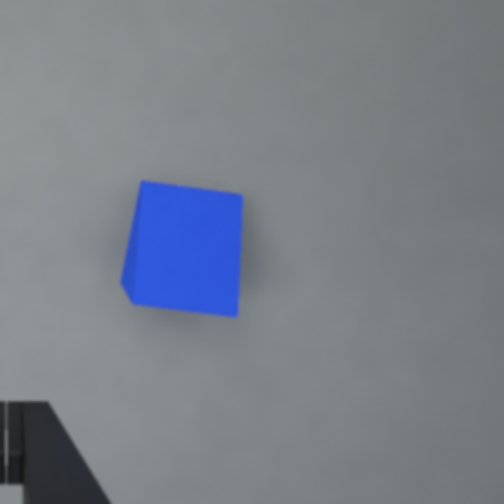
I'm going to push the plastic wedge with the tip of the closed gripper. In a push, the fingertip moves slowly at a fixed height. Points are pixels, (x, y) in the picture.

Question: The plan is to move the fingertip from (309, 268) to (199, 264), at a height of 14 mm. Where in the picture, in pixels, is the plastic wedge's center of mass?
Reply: (181, 258)

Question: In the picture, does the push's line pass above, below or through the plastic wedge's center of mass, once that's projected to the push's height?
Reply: Through it

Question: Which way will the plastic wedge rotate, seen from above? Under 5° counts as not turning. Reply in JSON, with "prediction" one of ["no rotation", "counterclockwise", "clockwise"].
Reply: {"prediction": "no rotation"}
